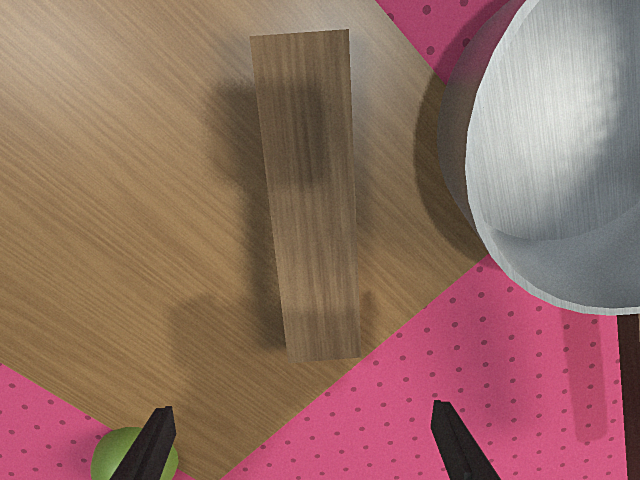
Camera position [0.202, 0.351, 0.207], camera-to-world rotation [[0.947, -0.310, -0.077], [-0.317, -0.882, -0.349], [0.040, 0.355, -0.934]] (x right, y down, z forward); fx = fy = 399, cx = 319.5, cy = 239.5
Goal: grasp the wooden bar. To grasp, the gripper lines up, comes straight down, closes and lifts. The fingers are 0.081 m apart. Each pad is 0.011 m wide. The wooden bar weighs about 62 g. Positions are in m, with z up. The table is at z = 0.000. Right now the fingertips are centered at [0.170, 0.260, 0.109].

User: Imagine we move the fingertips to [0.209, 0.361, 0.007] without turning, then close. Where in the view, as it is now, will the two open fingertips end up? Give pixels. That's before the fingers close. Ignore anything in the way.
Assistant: [222, 60] and [399, 62]

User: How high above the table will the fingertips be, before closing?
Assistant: 0.007 m

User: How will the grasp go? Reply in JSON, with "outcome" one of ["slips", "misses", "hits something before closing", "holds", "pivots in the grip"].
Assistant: {"outcome": "holds"}

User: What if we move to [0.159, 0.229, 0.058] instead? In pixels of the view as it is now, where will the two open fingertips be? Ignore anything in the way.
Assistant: [214, 390] and [389, 386]

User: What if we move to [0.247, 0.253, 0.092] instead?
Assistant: [404, 334] and [632, 330]

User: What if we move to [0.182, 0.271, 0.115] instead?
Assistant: [189, 394] and [468, 388]

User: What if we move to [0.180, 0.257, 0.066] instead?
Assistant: [229, 337] and [423, 334]

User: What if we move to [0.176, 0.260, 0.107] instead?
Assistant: [193, 409] and [446, 403]
